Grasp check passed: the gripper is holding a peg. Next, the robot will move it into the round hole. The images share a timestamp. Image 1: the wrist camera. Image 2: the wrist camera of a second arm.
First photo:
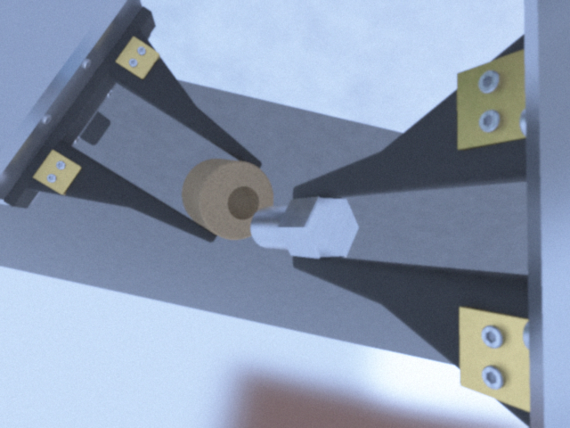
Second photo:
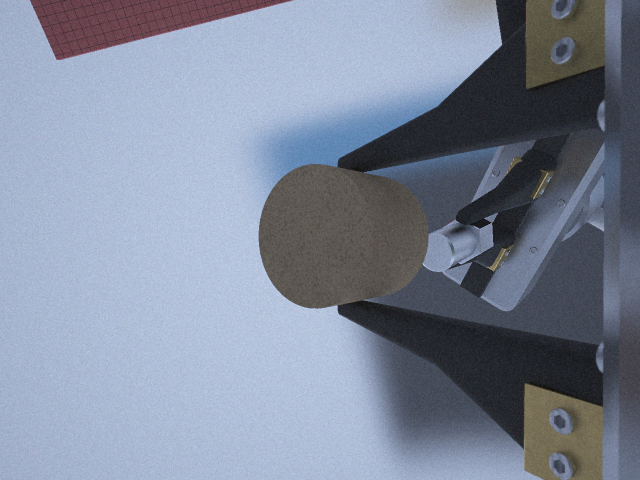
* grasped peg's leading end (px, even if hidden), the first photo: (267, 227)
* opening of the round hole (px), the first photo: (243, 203)
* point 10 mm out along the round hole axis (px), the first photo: (250, 205)
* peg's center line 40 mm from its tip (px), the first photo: (323, 227)
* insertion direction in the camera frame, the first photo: [-0.46, -0.15, 0.87]
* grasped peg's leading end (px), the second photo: (434, 252)
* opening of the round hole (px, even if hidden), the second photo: (366, 234)
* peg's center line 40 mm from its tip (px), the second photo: (468, 236)
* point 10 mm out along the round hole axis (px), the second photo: (379, 234)
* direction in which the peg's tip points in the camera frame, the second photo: [-0.62, 0.19, -0.76]
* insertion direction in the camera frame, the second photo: [-0.60, 0.01, -0.80]
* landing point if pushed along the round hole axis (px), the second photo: (378, 256)
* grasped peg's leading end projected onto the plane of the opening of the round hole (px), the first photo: (228, 210)
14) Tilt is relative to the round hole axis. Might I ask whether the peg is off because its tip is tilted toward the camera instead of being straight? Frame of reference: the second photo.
No
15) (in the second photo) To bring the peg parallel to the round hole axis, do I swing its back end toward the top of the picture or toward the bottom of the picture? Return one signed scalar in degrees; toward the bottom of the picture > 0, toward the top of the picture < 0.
11
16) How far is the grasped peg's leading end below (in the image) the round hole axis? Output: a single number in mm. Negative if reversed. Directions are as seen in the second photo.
8.2
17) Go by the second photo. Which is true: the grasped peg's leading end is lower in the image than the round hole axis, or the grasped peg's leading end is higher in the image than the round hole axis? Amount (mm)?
lower, 8.2 mm
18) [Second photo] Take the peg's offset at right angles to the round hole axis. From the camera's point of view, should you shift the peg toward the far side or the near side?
The far side
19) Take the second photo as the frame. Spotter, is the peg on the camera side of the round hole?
Yes
